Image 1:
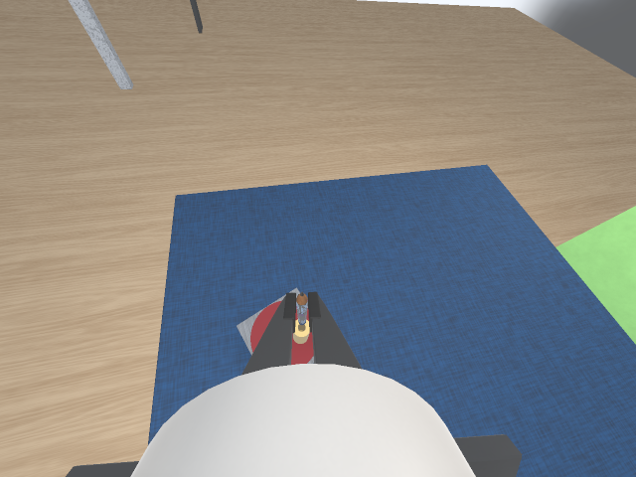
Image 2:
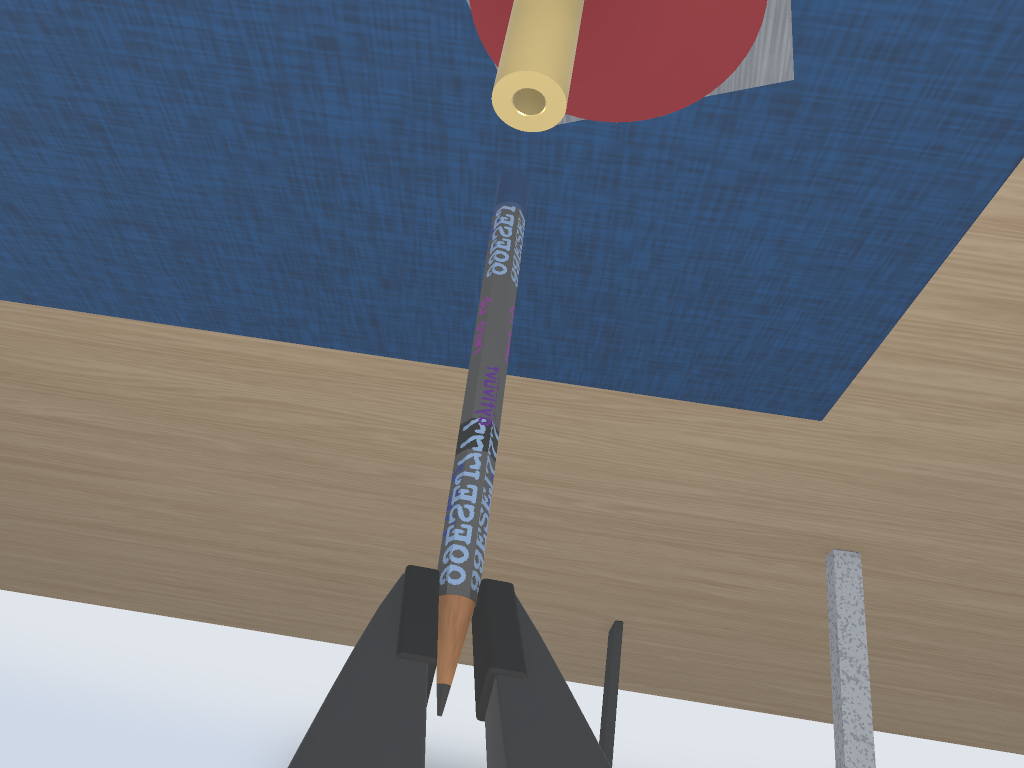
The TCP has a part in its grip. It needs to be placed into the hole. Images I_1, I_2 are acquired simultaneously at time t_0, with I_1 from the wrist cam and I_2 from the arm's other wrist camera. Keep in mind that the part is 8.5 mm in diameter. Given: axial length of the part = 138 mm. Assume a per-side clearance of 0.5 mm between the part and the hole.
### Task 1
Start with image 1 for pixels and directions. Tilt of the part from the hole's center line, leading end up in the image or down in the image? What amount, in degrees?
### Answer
Up, 6°
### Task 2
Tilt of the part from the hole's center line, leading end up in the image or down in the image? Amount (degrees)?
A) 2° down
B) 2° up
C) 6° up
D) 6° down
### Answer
C
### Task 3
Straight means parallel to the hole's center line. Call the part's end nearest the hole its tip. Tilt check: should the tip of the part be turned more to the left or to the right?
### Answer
left
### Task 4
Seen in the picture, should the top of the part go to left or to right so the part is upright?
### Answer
right
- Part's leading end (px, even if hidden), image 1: [302, 321]
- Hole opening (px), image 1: [301, 327]
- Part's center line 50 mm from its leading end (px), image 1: [302, 314]
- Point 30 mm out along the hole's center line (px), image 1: [302, 322]
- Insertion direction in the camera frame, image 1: [-0.09, 0.52, 0.85]
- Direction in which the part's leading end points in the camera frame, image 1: [-0.06, 0.44, 0.90]
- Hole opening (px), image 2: [529, 102]
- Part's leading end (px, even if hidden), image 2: [514, 181]
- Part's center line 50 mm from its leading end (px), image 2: [494, 323]
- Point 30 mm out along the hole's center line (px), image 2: [513, 178]
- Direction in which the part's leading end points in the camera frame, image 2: [0.09, -0.81, 0.59]
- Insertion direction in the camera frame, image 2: [0.15, -0.85, 0.51]
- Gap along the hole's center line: 30 mm
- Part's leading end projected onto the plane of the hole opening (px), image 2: [529, 104]
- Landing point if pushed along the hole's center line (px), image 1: [301, 326]
